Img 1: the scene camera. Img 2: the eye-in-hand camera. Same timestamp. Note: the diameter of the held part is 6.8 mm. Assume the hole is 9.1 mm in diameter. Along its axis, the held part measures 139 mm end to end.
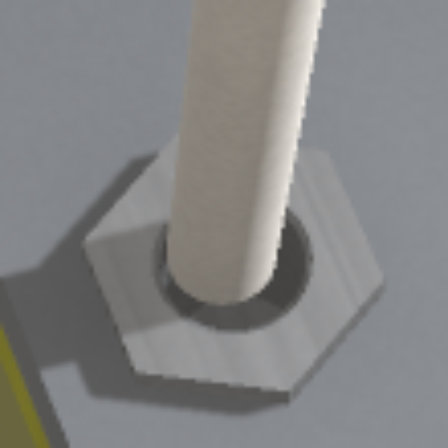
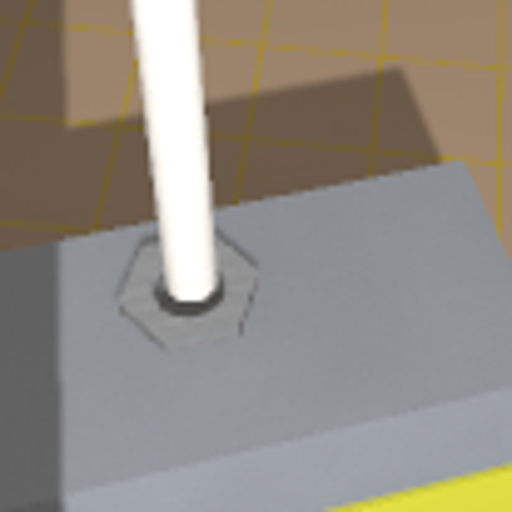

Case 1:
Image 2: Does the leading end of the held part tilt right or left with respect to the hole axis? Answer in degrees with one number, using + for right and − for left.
1
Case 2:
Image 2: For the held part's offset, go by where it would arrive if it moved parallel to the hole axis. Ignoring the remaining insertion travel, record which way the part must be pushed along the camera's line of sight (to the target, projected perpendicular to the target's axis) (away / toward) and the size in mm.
Toward, 1 mm
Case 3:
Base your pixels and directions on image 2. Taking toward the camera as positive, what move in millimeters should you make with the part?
1 mm
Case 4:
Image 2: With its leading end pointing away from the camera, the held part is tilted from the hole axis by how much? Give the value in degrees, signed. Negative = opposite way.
5
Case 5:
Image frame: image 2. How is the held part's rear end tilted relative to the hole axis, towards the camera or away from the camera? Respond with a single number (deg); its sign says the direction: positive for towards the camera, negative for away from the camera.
5
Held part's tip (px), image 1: (221, 254)
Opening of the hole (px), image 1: (232, 260)
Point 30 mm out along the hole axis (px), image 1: (215, 23)
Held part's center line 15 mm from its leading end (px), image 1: (237, 144)
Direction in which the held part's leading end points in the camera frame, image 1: [-0.03, 0.31, 0.95]
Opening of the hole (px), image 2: (189, 286)
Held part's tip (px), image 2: (191, 279)
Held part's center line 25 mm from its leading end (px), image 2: (180, 164)
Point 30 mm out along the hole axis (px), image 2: (179, 127)
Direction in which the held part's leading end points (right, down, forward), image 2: [-0.03, 0.69, 0.73]
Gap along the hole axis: 0.0 cm
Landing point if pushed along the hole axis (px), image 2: (191, 282)
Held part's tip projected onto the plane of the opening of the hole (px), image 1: (221, 257)
